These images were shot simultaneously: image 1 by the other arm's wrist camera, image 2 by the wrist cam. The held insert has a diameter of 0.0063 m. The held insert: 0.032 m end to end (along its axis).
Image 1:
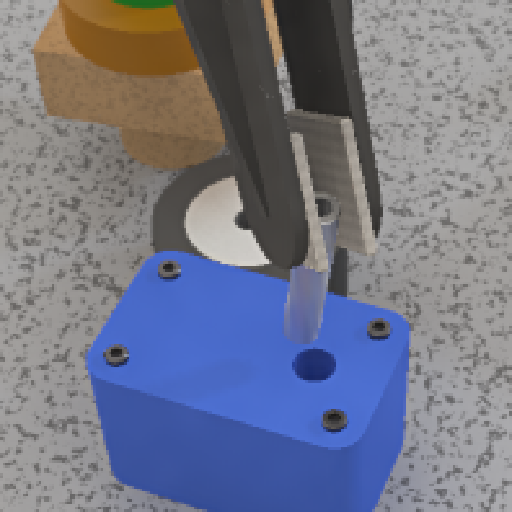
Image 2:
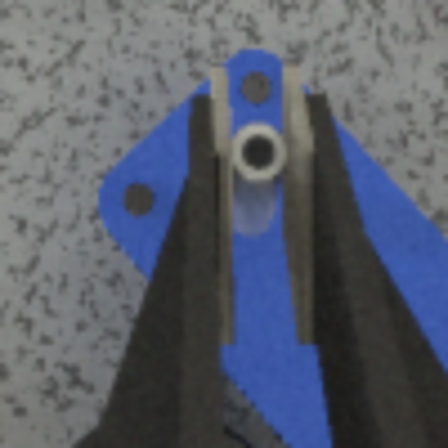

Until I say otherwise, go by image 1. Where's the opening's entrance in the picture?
[314, 365]

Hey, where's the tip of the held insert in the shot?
[301, 329]

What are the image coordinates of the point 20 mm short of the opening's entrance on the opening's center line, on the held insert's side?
[311, 285]

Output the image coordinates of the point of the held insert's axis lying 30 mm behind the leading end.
[319, 214]

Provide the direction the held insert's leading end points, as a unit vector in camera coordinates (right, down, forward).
[-0.10, 0.47, 0.88]

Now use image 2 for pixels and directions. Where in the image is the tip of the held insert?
[249, 210]

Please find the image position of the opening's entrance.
[239, 186]

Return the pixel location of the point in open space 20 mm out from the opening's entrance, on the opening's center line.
[253, 176]

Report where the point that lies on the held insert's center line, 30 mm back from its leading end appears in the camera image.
[257, 155]

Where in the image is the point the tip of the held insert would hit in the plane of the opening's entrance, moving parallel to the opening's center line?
[245, 212]

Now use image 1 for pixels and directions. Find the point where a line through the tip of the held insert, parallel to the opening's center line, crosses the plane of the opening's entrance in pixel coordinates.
[302, 353]

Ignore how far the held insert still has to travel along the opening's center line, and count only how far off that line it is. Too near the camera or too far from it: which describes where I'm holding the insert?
Too far from it.

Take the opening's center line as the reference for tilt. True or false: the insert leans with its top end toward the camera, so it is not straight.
True

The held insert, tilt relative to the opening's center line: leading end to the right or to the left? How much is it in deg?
Left, 7°

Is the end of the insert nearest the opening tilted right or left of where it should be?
left

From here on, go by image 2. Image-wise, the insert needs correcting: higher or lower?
Higher
